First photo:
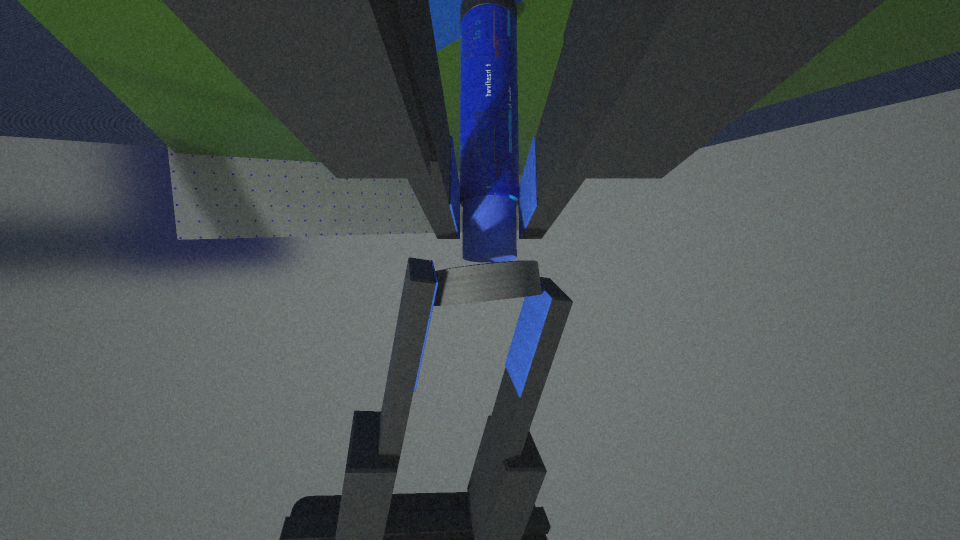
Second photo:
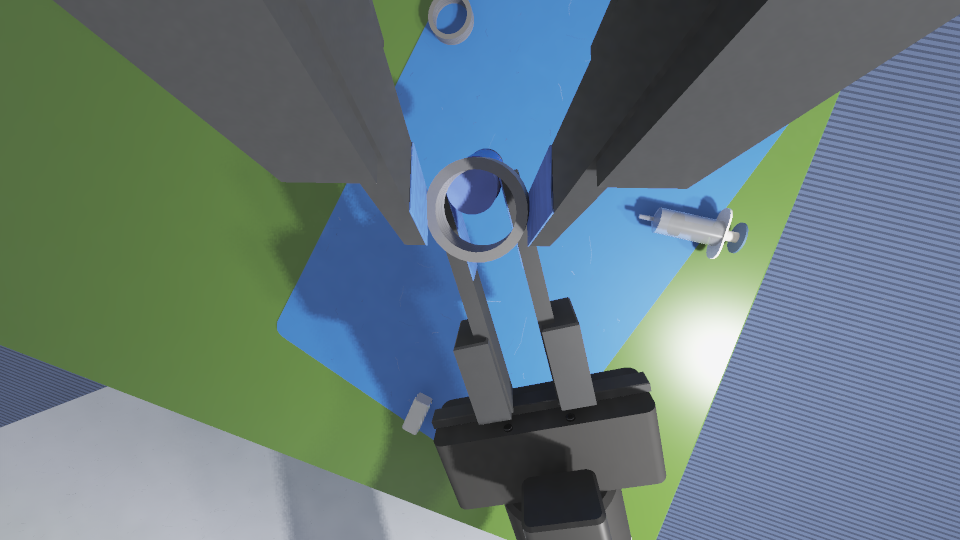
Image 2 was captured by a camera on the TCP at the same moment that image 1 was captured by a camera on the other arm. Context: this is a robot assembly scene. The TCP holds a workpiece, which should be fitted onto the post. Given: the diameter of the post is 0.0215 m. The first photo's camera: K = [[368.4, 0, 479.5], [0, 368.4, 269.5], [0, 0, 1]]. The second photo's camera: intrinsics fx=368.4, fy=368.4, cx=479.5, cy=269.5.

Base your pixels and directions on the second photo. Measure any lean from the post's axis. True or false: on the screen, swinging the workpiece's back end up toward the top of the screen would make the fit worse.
True
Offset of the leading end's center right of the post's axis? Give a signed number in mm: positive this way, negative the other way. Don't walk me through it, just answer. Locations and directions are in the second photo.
4
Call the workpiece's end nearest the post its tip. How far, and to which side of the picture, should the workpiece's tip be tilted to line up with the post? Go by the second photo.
7° to the left
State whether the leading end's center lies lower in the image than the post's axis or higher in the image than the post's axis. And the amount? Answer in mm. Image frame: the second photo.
Lower, 7 mm
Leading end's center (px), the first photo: (483, 267)
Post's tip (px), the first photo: (489, 258)
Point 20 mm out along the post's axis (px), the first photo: (489, 309)
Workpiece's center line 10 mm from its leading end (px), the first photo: (486, 294)
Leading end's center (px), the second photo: (481, 207)
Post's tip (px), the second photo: (471, 189)
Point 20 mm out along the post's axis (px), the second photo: (466, 197)
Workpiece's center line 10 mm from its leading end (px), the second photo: (476, 211)
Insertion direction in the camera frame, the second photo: [0.07, -0.35, 0.94]
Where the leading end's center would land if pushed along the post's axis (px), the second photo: (481, 205)
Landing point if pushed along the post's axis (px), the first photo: (483, 254)
